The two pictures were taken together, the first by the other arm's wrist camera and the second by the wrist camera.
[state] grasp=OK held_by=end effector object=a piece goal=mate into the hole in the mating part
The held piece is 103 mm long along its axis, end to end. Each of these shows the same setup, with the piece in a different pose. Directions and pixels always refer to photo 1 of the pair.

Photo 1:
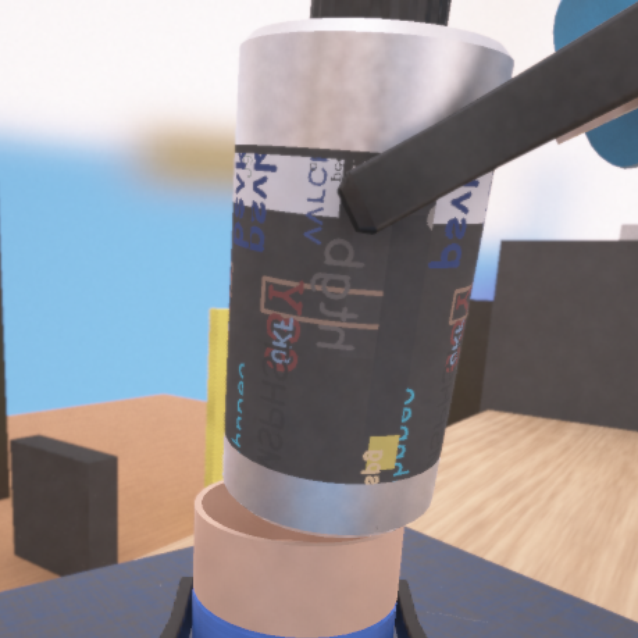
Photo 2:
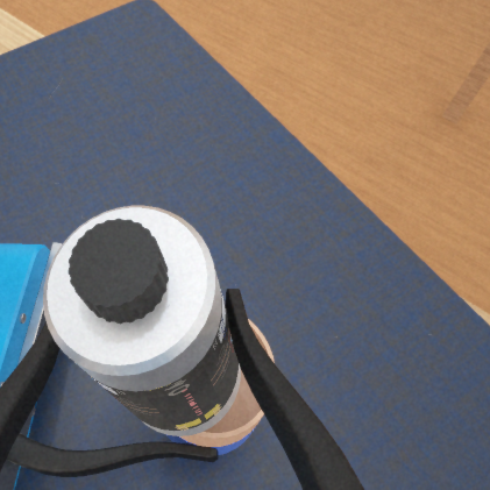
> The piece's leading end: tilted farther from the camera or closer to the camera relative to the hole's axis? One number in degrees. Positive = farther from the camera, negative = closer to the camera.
10.0

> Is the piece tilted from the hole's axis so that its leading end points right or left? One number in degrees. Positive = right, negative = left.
-2.0

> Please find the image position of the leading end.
[326, 484]

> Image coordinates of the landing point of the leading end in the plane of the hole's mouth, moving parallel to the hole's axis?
[323, 522]

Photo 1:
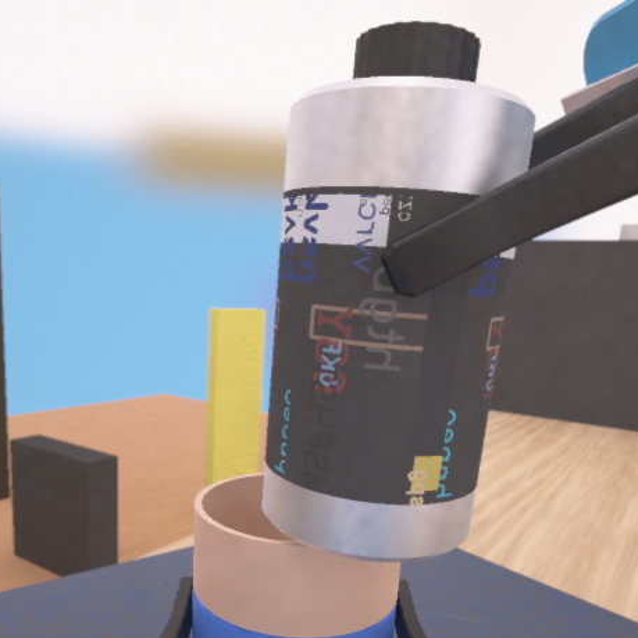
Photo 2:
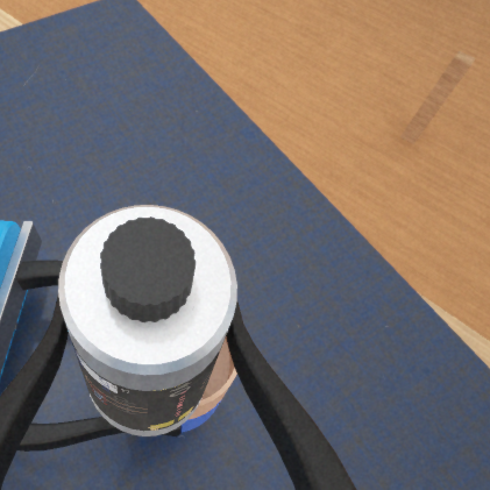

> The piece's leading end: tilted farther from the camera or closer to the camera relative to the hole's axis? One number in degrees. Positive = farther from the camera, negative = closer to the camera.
1.7

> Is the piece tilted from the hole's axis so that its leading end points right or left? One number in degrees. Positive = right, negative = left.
-1.6

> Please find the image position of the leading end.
[362, 518]

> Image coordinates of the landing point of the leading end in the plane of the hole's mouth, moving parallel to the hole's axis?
[362, 523]

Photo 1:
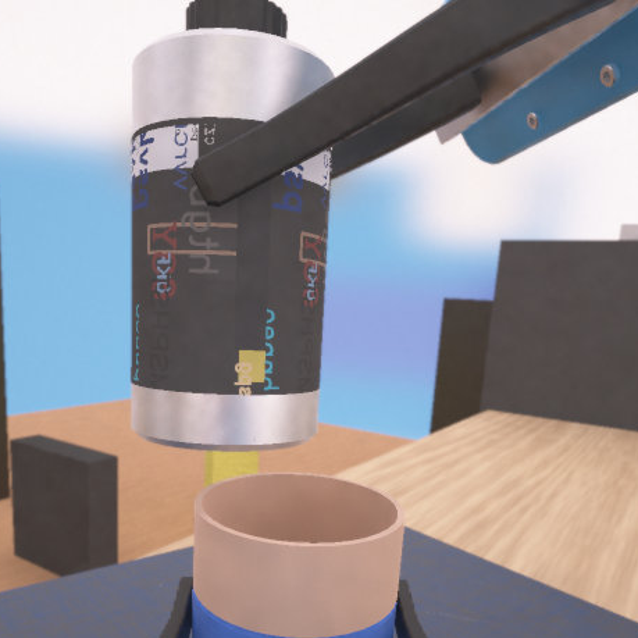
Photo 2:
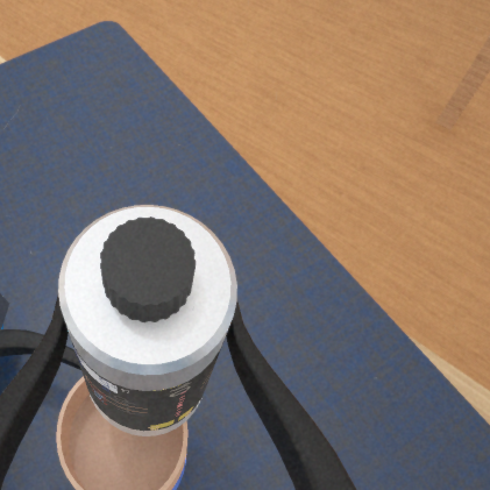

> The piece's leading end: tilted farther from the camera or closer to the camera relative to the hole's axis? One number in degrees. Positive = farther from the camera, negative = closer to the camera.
-3.3

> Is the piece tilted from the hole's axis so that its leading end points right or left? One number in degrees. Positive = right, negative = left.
0.3

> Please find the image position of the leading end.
[225, 433]

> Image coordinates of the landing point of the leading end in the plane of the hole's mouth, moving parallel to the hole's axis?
[223, 489]
